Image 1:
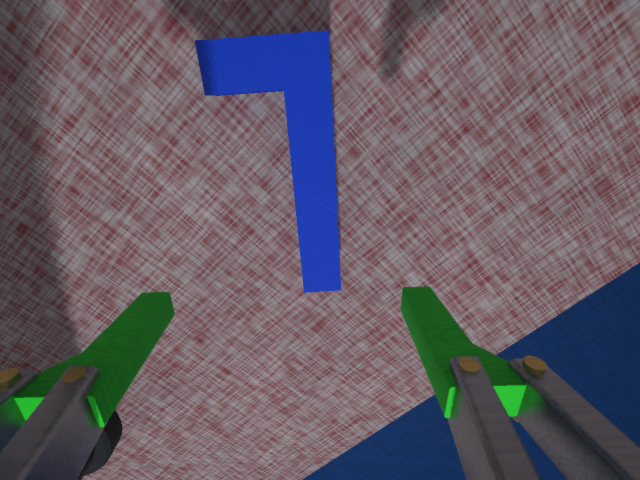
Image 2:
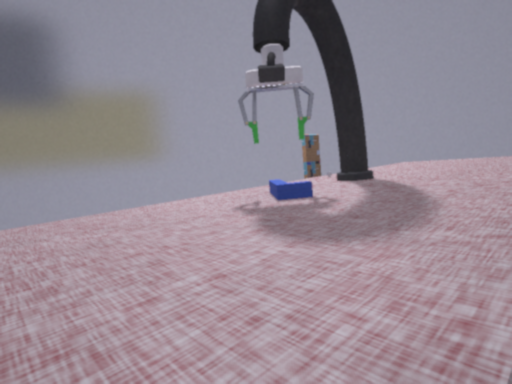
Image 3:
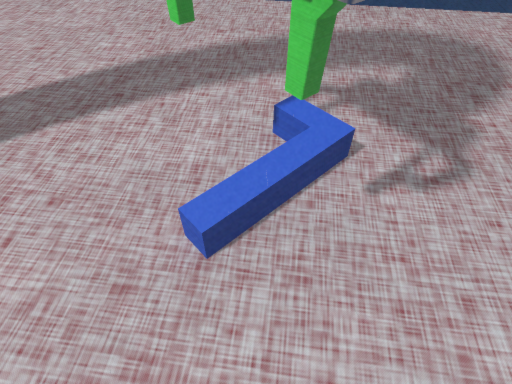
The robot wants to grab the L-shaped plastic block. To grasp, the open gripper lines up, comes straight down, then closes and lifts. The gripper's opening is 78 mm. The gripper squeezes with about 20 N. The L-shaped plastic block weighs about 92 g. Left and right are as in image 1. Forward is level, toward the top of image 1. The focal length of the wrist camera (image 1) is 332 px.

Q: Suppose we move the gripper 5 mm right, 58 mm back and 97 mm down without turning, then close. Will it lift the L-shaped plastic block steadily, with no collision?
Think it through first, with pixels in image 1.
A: Open fingertips: (251, 295) and (366, 292)
Their height above the table: 6 mm
Way in: clear.
Between the pads: nothing. They close 9 mm to the side of it.
Answer: No.

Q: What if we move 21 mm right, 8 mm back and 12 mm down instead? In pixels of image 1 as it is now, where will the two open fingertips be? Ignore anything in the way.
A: (243, 303) and (444, 299)

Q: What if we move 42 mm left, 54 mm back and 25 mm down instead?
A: (123, 371) and (288, 367)
